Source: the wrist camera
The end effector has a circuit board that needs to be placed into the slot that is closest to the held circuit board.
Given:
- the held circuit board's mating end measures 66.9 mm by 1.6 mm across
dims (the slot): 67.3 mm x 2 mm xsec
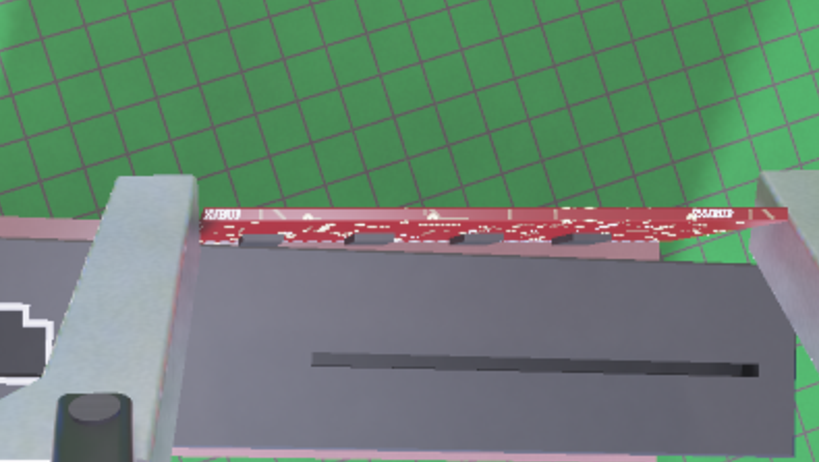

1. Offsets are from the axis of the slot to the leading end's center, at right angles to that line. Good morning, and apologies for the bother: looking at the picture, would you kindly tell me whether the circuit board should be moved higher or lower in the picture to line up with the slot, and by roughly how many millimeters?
Lower, by 18.2 mm
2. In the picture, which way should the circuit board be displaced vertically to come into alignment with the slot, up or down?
Down
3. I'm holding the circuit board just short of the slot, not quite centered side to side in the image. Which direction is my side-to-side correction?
Rightward.
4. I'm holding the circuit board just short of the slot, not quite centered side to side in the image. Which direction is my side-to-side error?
Leftward.
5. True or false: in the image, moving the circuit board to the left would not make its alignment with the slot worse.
False
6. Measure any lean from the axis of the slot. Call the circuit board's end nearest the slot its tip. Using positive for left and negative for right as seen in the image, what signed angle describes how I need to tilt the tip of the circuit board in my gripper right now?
2.2°
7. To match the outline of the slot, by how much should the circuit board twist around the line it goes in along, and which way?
Clockwise, 2.1°.
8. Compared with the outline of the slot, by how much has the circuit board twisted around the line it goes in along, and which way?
Anticlockwise, 2.1°.
